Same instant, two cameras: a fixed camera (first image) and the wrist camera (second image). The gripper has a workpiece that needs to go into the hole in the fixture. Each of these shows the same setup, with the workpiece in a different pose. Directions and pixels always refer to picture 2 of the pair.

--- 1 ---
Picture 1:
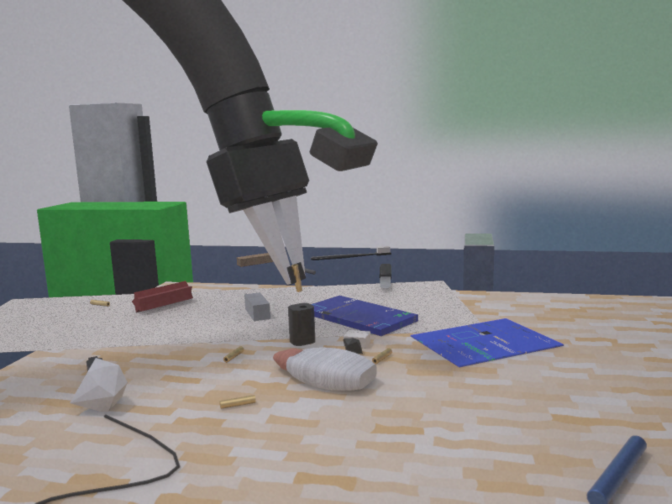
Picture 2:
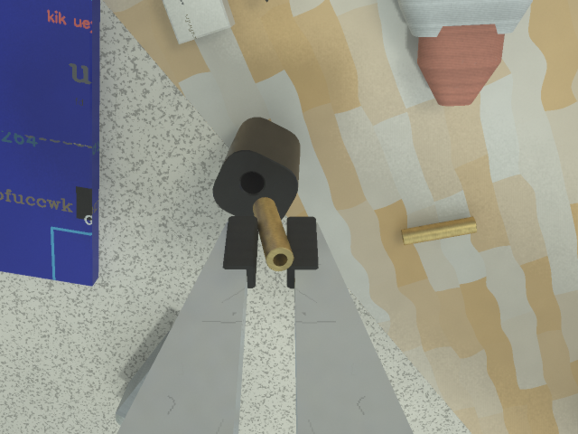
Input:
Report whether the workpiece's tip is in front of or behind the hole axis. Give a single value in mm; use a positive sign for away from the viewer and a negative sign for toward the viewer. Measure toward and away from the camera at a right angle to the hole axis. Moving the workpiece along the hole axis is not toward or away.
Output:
-2
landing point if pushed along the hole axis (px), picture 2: (269, 182)

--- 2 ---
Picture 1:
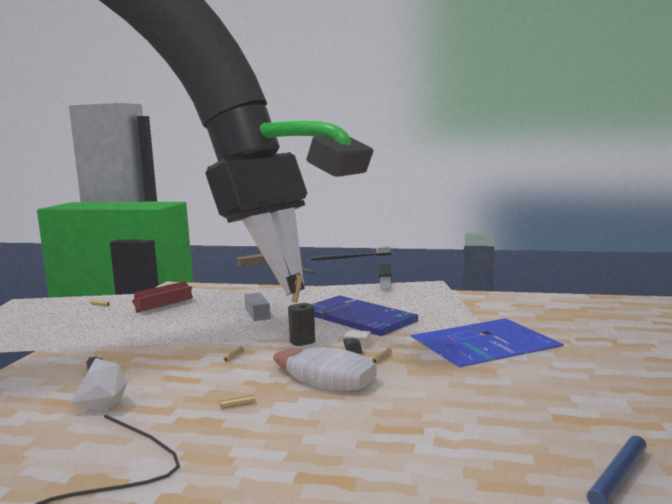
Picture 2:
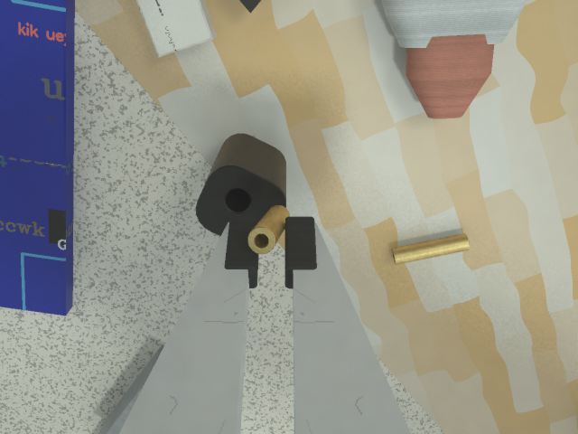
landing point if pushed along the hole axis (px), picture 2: (278, 205)

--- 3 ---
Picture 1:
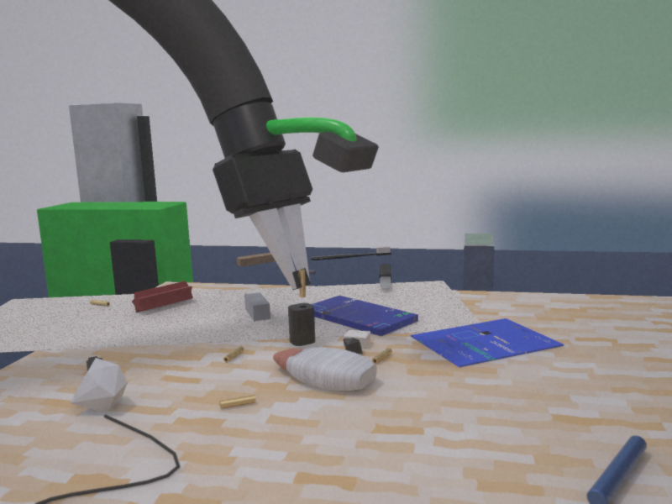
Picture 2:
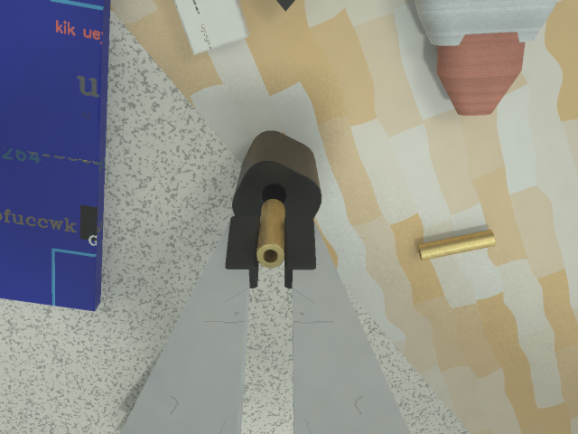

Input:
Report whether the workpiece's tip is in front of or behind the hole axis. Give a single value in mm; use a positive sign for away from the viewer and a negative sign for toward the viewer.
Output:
0
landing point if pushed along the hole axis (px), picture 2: (273, 196)

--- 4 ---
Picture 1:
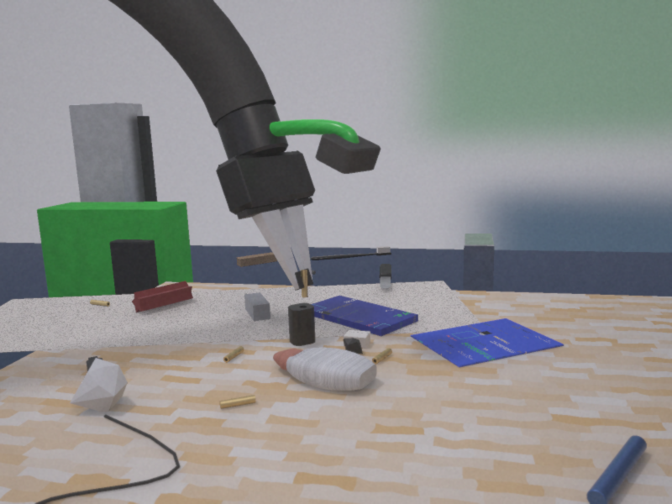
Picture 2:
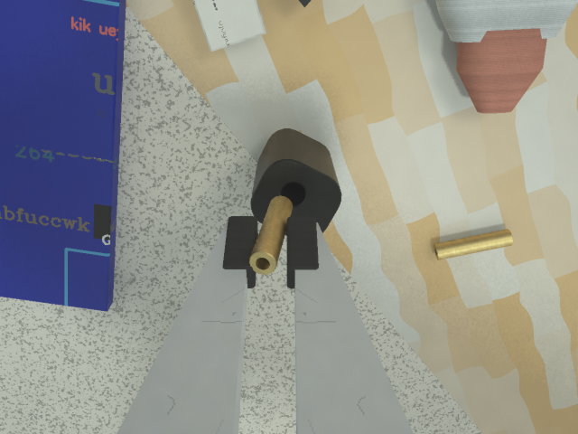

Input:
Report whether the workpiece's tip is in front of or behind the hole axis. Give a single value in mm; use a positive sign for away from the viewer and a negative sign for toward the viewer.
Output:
0
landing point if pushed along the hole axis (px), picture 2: (281, 194)
